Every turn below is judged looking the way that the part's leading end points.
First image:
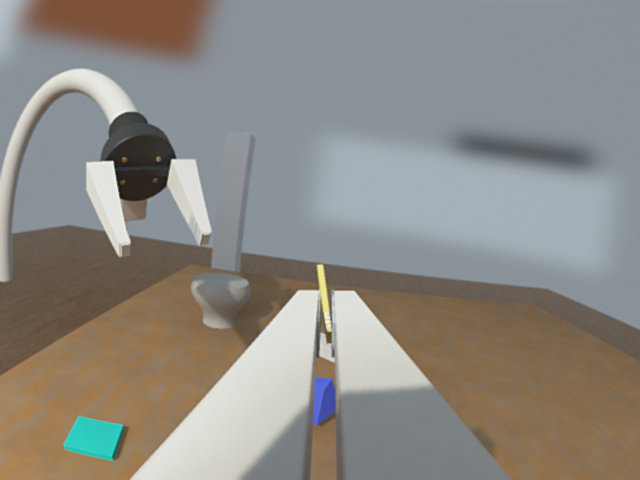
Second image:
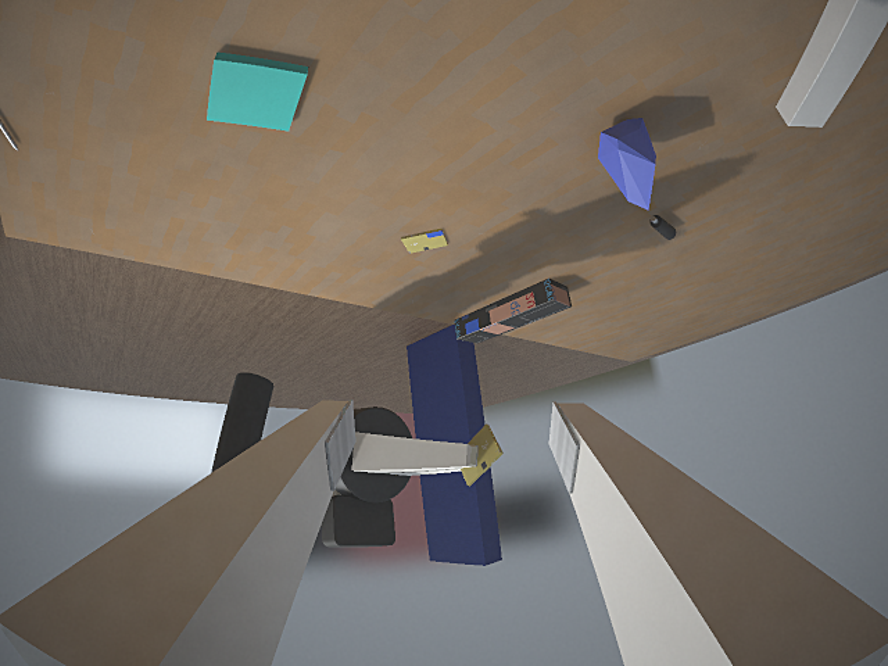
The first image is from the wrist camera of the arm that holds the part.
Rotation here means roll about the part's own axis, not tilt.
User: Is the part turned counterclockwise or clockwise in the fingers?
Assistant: counterclockwise

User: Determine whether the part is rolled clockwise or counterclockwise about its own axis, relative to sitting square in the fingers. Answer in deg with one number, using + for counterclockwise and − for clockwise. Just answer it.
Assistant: +8
